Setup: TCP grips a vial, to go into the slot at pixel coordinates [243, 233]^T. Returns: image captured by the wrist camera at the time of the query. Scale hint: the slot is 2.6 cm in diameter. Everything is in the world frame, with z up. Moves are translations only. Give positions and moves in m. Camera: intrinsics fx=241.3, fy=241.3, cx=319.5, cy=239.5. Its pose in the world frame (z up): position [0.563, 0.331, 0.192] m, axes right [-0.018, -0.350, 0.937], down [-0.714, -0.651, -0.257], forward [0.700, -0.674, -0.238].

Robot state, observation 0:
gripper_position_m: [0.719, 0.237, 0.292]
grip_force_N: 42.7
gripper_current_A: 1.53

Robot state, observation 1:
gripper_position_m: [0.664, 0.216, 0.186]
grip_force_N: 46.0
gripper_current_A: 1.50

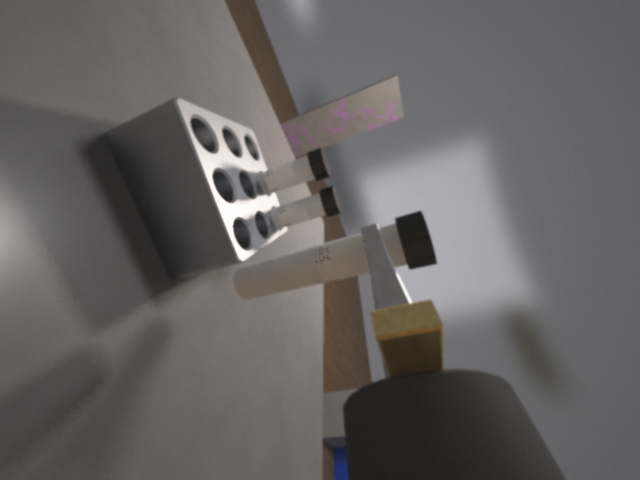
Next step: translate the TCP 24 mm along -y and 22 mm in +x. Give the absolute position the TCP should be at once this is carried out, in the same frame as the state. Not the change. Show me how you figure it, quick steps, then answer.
Now at [0.664, 0.216, 0.186]
Move by [0.022, -0.024, 0.000]
x: 0.664 + 0.022 = 0.686
y: 0.216 - 0.024 = 0.192
z: 0.186 + 0.000 = 0.186
Final answer: [0.686, 0.192, 0.186]
